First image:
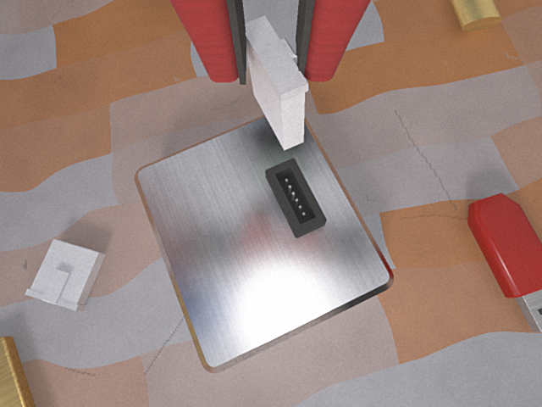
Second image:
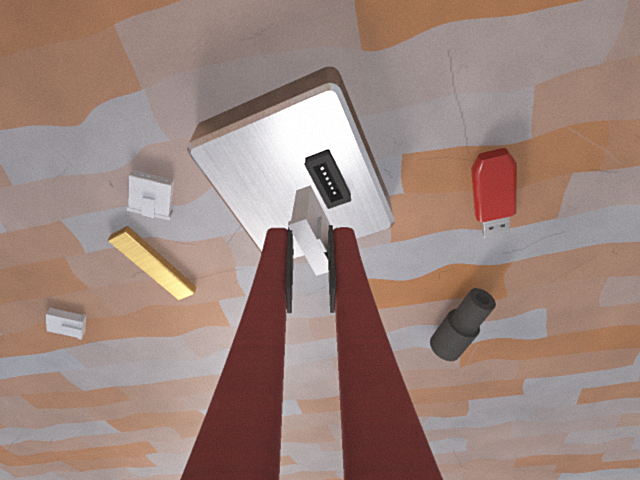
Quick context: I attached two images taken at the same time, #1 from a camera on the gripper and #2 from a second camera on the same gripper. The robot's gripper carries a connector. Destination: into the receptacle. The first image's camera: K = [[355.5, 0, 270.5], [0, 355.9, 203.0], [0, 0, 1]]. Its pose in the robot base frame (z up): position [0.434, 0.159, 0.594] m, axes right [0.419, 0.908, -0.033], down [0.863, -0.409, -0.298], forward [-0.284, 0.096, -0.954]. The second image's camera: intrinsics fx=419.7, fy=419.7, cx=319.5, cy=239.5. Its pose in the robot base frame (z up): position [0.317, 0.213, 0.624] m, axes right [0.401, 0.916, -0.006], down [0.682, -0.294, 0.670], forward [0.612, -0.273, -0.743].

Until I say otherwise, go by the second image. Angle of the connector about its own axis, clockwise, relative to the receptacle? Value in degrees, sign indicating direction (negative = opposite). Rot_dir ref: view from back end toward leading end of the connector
0

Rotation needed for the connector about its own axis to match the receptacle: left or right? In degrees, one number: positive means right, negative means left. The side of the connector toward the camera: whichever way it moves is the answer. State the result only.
0
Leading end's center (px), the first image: (277, 118)
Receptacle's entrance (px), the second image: (328, 183)
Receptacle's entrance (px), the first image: (295, 195)
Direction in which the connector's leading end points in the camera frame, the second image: [0.04, -0.60, 0.80]
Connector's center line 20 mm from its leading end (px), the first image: (272, 55)
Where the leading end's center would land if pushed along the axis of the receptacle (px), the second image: (316, 161)
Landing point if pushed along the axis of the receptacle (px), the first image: (279, 166)
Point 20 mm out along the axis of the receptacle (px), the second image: (329, 215)

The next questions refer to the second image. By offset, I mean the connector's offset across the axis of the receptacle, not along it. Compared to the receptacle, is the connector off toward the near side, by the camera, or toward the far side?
Toward the near side, 9.9 mm.

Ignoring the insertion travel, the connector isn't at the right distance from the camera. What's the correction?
Move it farther from the camera.
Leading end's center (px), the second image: (315, 209)

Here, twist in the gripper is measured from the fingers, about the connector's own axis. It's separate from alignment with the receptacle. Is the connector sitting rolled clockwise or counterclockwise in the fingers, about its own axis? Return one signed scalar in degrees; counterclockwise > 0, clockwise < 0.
24
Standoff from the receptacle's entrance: 29.6 mm

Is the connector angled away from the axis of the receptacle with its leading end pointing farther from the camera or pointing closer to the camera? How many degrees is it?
Farther, 5°

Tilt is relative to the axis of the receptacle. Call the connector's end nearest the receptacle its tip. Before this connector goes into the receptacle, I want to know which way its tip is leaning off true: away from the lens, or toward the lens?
Away from the lens
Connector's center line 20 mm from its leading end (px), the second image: (311, 247)
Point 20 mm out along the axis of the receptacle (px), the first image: (297, 170)

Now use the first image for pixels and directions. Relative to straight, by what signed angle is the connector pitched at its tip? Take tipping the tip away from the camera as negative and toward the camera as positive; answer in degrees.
+5°

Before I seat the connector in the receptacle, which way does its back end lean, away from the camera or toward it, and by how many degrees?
Away from the camera, by 5 degrees.
